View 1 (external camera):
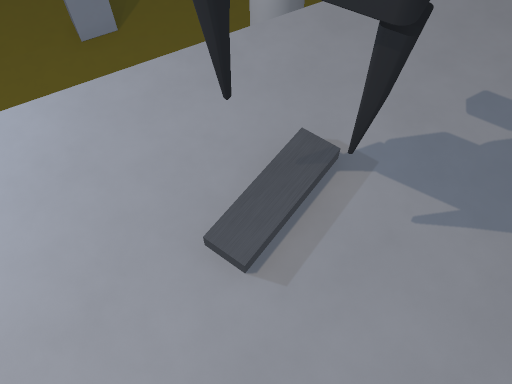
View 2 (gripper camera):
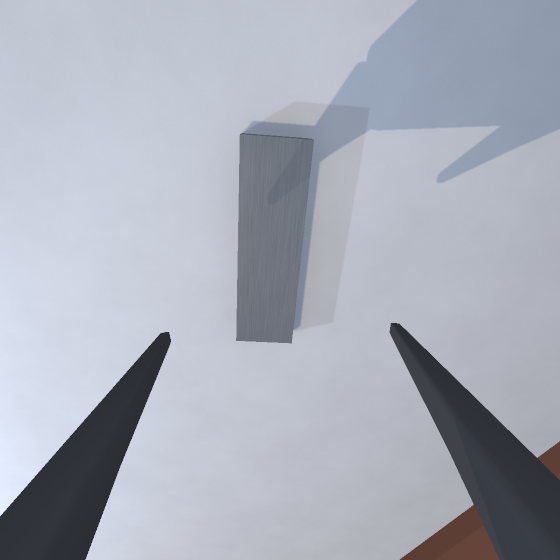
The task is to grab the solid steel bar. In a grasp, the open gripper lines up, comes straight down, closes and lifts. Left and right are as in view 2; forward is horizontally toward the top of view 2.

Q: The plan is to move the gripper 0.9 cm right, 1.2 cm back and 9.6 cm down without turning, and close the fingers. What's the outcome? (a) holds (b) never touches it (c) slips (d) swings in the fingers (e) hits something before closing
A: a

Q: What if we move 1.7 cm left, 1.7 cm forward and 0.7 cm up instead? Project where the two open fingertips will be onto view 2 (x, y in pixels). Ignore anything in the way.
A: (111, 312) and (356, 302)

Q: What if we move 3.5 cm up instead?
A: (140, 400) and (424, 389)
